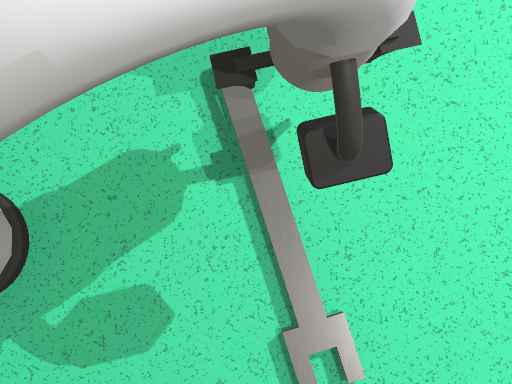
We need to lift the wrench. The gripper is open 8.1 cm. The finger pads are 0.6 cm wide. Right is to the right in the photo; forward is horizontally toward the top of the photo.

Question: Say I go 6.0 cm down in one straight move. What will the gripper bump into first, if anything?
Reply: The wrench
